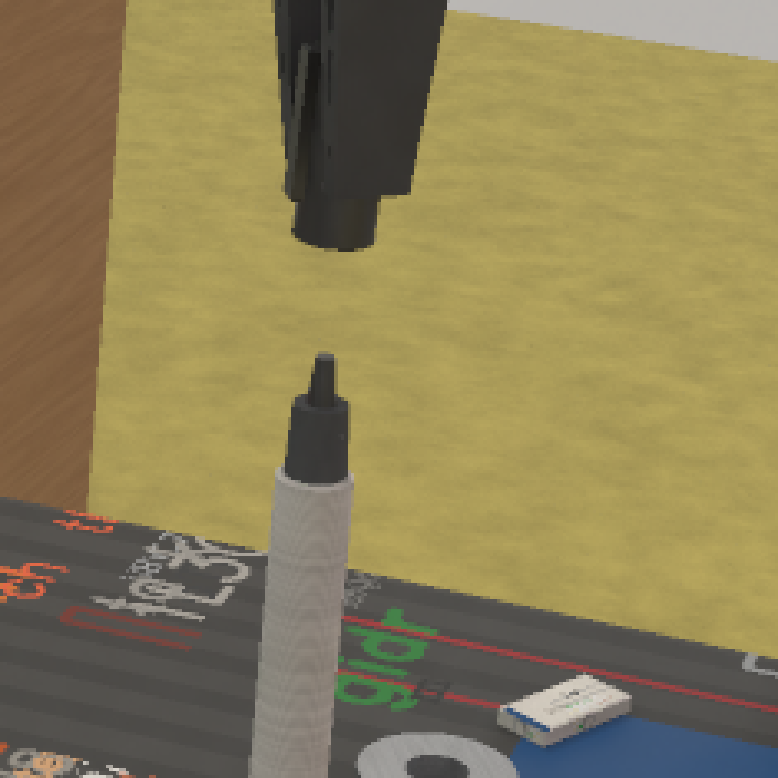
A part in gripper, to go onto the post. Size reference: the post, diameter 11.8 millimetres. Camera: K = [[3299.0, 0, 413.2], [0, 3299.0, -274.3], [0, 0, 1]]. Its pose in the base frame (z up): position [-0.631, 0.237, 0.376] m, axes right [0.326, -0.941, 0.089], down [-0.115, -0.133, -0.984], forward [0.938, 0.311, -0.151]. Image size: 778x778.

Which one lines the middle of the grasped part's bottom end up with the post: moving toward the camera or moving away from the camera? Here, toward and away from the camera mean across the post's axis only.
Away
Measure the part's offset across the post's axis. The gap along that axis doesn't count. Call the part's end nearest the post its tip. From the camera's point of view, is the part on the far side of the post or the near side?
The near side
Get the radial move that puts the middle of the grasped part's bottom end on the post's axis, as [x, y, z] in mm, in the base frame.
[8.9, 2.5, 0.0]
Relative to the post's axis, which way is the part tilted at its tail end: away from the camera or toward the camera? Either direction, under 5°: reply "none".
none
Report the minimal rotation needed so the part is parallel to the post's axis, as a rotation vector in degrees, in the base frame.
[-2, -1, 0]
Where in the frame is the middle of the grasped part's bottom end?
[333, 238]
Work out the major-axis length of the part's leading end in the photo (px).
83 px
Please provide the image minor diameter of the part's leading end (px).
25 px
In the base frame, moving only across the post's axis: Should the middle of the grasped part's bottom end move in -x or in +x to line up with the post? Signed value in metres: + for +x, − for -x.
0.0089
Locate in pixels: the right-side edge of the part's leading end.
[374, 243]
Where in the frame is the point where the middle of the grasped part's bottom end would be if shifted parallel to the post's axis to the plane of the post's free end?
[321, 373]
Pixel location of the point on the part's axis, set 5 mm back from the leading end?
[336, 211]
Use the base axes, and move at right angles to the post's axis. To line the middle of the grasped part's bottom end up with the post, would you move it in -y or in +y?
+y
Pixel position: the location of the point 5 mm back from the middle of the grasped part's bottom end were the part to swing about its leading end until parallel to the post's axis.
[335, 211]
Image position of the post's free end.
[325, 356]
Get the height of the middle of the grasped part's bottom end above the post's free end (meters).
0.0256 m
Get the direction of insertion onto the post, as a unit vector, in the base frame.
[0.00, 0.00, -1.00]
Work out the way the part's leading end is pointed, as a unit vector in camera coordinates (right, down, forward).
[-0.12, 0.98, 0.15]
